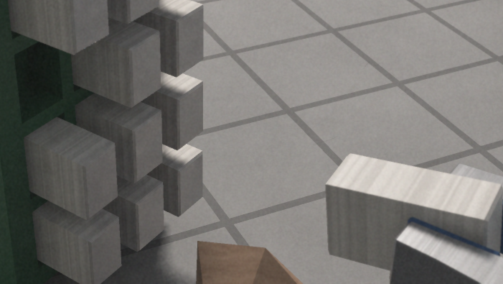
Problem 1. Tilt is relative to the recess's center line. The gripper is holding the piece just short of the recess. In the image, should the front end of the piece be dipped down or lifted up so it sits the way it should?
up

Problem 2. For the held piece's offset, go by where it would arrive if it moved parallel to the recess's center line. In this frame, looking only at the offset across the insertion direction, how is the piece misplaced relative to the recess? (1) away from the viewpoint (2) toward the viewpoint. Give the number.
1

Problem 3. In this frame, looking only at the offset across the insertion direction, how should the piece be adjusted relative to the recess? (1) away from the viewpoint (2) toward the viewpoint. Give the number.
2
